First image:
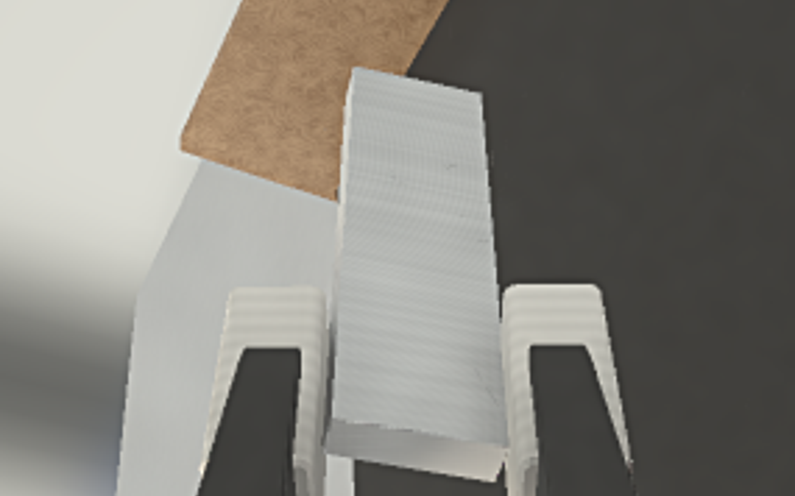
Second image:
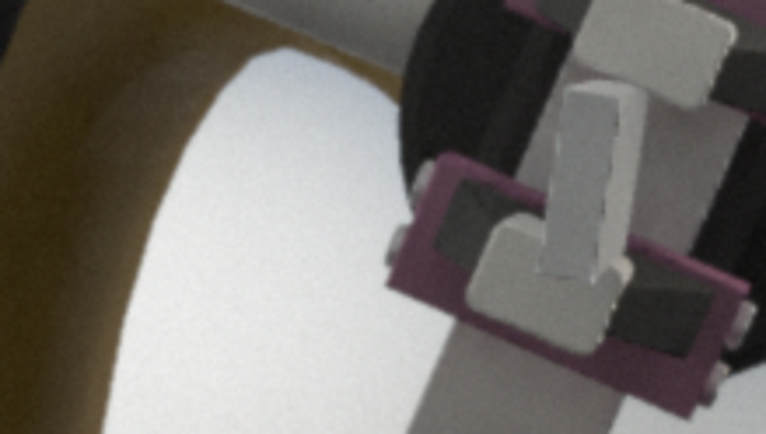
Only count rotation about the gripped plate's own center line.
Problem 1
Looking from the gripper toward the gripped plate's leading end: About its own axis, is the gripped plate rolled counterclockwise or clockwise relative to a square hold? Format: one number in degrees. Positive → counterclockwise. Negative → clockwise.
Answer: -15
